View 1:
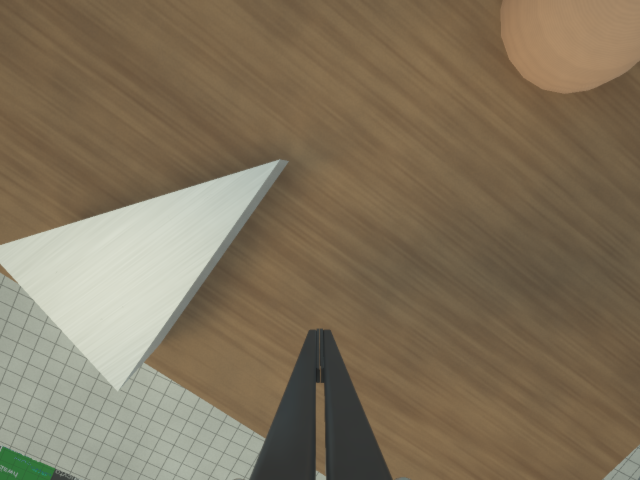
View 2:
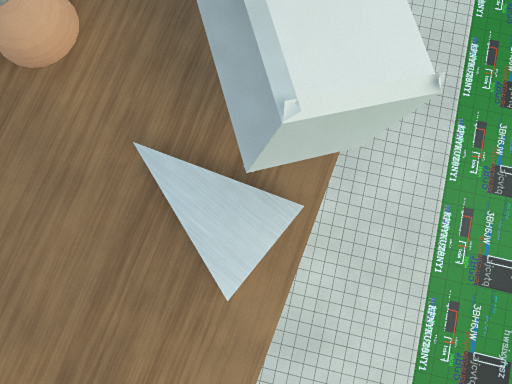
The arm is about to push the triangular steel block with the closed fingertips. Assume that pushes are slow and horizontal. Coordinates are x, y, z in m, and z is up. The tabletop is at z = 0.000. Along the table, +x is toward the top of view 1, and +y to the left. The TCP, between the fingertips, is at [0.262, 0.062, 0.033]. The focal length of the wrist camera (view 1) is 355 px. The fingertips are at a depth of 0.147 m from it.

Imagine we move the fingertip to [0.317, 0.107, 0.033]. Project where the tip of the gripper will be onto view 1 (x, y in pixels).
[200, 201]

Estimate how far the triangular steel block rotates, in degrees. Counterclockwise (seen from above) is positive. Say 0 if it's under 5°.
20

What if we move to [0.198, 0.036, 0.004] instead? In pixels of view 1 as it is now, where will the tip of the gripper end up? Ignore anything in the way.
[367, 421]

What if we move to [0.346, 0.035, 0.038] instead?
[396, 120]

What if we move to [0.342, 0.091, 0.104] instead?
[154, 97]

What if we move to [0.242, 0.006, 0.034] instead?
[451, 379]
